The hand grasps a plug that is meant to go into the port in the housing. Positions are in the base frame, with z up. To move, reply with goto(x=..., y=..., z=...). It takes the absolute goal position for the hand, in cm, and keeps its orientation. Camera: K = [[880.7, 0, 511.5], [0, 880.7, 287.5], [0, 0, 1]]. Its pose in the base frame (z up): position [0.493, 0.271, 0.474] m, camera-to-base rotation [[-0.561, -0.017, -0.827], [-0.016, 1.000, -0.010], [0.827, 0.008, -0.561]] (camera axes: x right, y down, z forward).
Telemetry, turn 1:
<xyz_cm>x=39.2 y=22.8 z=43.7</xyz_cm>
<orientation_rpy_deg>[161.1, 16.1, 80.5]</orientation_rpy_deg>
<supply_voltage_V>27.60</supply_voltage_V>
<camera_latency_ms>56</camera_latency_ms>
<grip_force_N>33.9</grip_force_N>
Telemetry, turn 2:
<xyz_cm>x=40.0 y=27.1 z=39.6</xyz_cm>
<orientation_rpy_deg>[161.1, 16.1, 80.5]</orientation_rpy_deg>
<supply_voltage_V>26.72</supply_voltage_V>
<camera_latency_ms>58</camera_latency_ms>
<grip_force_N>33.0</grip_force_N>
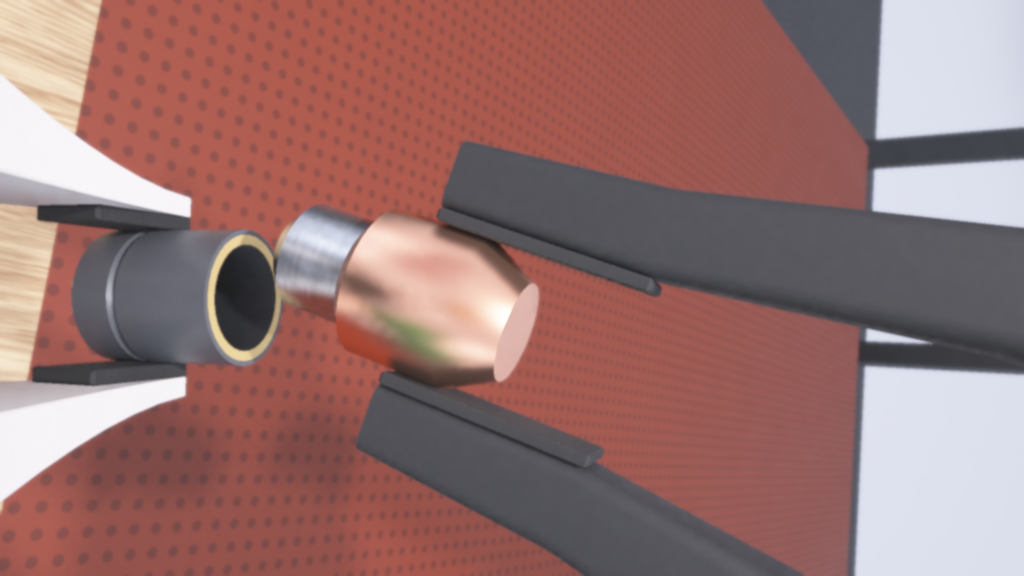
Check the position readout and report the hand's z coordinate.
39.6

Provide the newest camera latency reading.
58 ms

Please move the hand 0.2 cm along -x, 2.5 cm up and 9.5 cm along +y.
goto(x=39.8, y=36.6, z=42.1)
